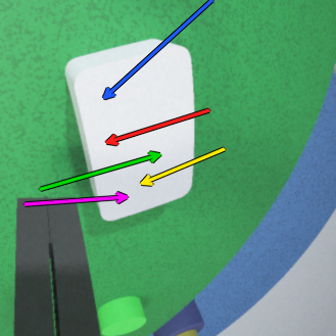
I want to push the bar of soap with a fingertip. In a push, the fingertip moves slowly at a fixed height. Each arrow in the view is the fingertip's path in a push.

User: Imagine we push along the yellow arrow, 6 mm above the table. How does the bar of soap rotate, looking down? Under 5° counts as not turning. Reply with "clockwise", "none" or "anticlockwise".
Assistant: clockwise
